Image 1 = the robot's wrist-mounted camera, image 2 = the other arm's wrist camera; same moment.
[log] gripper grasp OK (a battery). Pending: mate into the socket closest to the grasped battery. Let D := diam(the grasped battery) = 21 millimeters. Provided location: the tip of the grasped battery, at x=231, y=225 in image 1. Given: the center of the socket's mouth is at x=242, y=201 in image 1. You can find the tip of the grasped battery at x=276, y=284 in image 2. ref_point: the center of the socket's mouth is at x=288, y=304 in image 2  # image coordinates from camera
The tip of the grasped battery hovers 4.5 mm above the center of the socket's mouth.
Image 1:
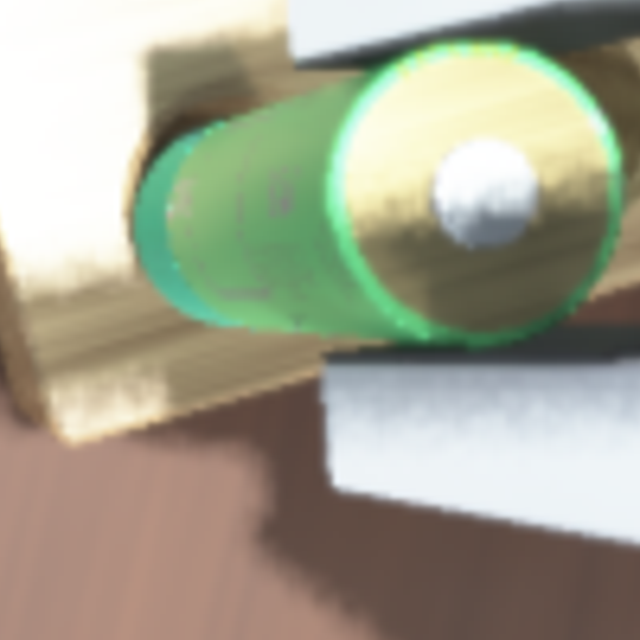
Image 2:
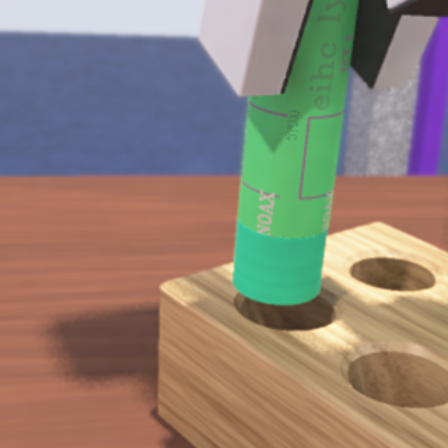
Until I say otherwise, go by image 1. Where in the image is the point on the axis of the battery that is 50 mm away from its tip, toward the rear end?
x=385, y=206
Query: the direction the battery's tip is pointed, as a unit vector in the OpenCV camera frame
[-0.12, 0.05, 0.99]
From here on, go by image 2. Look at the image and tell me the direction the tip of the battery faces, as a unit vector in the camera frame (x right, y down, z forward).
[-0.09, 0.92, 0.39]
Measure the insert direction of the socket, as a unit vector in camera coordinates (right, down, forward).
[-0.06, 0.92, 0.38]
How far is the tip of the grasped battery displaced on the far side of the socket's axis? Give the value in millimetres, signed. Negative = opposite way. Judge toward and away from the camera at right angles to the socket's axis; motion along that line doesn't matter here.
+0.7
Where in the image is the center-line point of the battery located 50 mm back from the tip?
x=298, y=78
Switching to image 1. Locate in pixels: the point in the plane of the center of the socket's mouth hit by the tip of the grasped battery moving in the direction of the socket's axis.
x=222, y=226
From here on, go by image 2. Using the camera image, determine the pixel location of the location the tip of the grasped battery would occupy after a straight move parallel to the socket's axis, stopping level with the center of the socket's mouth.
x=274, y=301
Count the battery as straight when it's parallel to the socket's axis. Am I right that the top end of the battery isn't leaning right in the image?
No
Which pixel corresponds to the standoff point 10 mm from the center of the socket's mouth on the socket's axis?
x=291, y=266
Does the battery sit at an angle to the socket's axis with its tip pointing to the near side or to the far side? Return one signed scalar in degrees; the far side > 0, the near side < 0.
+1
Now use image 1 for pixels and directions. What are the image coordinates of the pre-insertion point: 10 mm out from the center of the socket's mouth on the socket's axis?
x=264, y=198
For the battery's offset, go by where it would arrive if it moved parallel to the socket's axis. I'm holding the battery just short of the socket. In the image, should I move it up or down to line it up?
up
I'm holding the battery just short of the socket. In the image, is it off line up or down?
down
